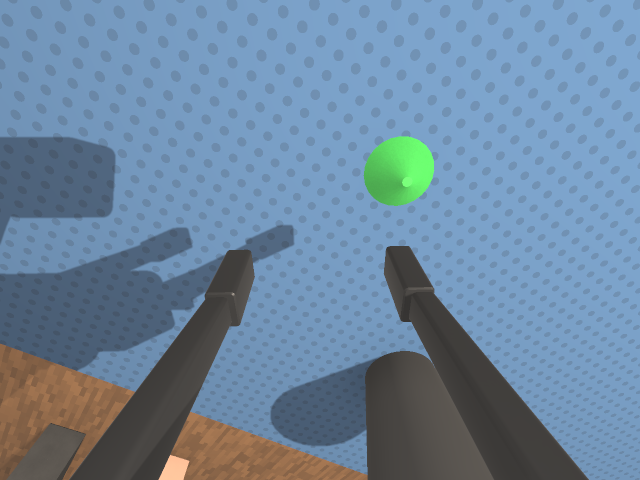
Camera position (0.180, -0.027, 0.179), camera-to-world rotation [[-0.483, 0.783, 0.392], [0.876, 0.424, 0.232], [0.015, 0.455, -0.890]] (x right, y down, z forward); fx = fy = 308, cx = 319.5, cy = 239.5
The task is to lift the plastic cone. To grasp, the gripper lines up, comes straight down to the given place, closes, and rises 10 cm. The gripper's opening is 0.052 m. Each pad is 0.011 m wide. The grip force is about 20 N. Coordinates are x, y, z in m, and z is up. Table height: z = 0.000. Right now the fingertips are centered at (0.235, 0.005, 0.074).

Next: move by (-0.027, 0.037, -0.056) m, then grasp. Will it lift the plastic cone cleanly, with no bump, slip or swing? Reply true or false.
false

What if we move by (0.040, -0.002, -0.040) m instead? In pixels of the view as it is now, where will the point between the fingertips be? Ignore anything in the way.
(280, 278)

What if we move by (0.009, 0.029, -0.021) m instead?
(361, 277)

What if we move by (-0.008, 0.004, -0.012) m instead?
(335, 236)

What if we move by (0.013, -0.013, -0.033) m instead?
(281, 237)

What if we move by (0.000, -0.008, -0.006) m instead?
(301, 247)

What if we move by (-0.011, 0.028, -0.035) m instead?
(377, 233)

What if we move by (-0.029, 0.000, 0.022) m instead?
(366, 229)
